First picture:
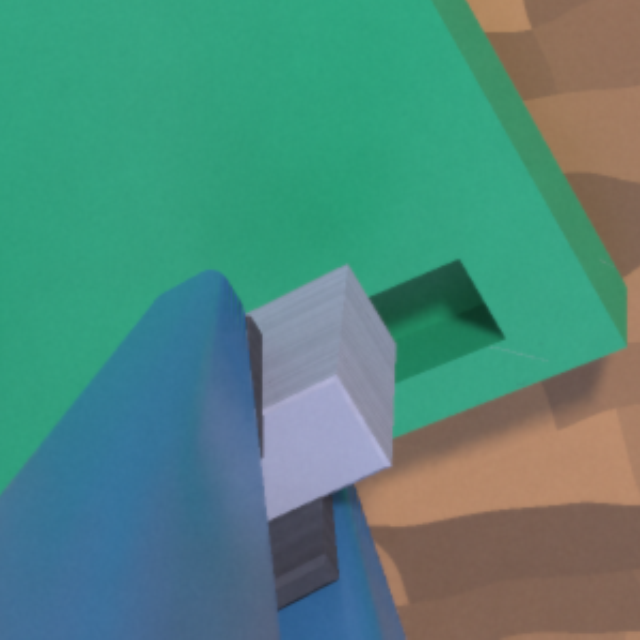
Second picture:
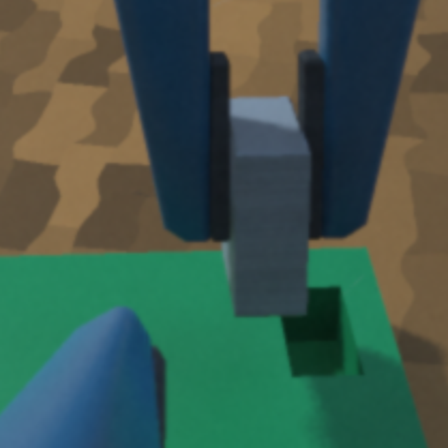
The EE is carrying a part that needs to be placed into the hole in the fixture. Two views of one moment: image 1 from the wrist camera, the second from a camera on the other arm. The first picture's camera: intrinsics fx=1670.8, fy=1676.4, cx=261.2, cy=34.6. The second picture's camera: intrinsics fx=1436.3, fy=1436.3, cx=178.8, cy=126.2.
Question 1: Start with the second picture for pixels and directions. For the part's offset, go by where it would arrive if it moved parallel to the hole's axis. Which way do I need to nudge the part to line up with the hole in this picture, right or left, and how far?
Right, 7.6 mm
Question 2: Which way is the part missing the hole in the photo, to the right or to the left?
It's missing it to the left.
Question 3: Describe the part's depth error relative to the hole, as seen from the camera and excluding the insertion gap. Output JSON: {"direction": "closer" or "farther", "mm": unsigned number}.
{"direction": "closer", "mm": 6.6}
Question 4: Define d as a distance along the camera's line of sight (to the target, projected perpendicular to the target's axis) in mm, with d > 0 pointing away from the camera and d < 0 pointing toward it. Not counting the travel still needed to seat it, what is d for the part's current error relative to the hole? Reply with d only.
-6.6
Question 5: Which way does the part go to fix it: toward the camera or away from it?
Away from the camera, 6.6 mm.
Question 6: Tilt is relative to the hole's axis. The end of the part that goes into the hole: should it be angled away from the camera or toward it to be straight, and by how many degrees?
Away from the camera, 8°
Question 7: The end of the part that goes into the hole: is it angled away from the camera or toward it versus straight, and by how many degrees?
Toward the camera, 8°
